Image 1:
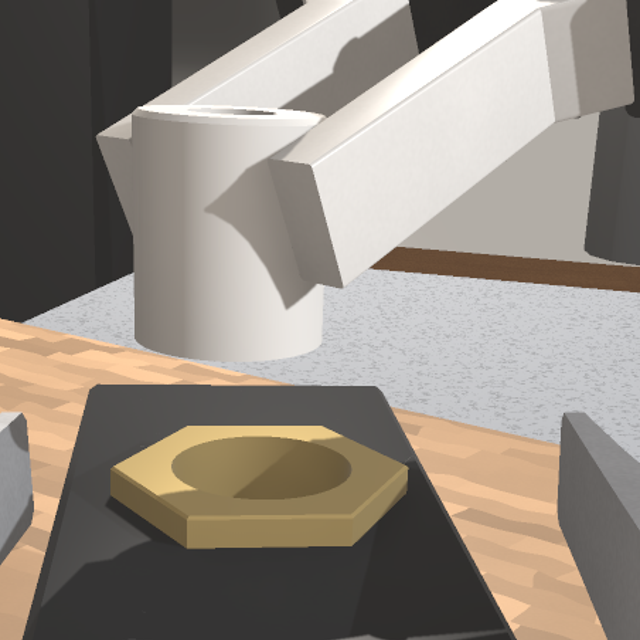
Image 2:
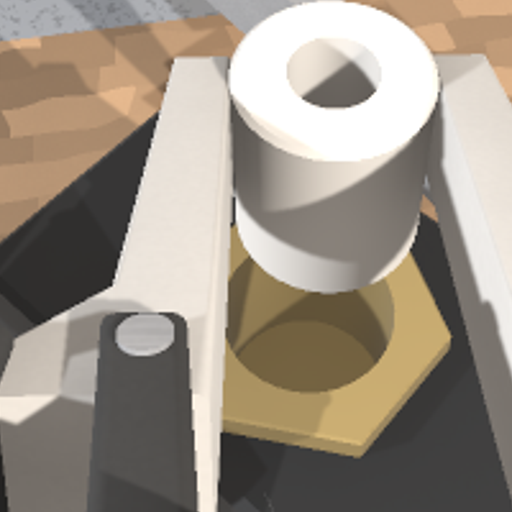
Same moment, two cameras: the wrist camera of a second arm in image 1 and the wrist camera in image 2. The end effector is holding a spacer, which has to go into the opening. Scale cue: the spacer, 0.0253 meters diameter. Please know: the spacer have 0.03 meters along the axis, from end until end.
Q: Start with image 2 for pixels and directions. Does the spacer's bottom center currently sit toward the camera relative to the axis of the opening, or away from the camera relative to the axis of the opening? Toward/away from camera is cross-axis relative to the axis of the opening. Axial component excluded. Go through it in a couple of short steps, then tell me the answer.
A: Image 2: bottom at (326,211), opening at (308,309)
Image 1: bottom at (229,337), opening at (262,465)
Let g be the gap along the axis, d the offset away from image 2's camera, and s the offset to the right in image 2
s ≈ 2.1 mm
In image 2 it looks 13.3 mm out along the axis: 0.48 g + 0.87 d - 0.01 s = 13.3
In image 1 it looks 17.3 mm out along the axis: 0.94 g - 0.23 d + 0.26 s = 17.3
Solving: g = 19.0 mm, d = 4.8 mm
Answer: away
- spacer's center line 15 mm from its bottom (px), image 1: (230,226)
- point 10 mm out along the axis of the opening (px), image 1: (263,398)
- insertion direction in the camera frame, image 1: [-0.05, 0.95, 0.31]
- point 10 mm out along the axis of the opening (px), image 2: (309,274)
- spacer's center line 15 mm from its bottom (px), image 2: (330,145)
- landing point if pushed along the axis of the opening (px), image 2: (323,282)
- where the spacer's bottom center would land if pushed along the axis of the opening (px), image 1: (227,468)
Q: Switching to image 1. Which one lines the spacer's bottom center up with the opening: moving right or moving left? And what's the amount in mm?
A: 4.9 mm right
